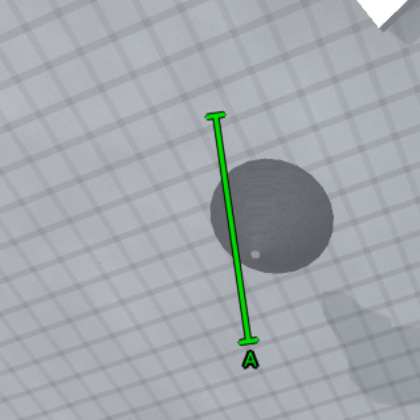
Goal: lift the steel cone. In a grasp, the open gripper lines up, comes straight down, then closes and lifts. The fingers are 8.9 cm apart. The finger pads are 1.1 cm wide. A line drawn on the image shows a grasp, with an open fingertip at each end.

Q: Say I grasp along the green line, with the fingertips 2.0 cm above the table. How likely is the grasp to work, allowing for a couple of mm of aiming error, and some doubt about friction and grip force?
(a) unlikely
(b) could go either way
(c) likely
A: a
